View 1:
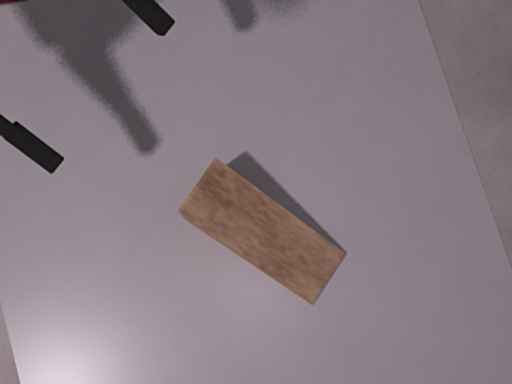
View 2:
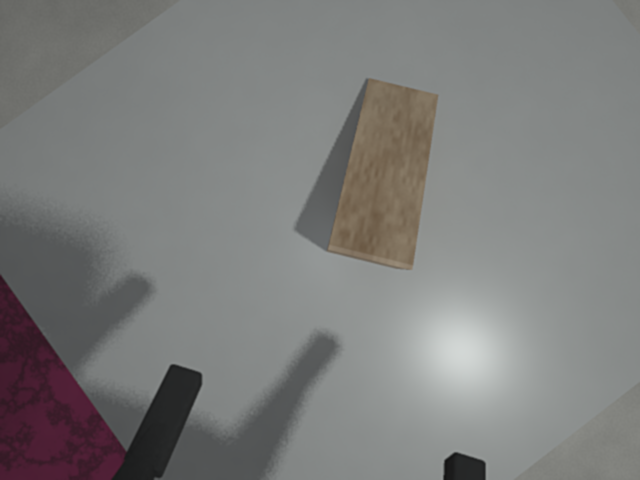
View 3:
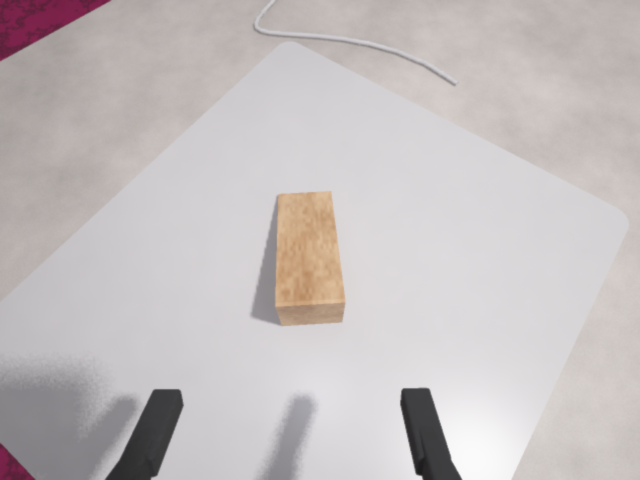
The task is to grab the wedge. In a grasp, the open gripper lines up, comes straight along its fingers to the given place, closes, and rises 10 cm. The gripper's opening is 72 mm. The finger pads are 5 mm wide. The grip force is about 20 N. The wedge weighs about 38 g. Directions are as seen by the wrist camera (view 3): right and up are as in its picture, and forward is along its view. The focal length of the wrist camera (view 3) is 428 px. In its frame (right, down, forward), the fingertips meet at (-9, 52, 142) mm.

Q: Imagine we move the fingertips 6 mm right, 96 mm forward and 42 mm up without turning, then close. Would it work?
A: Yes.
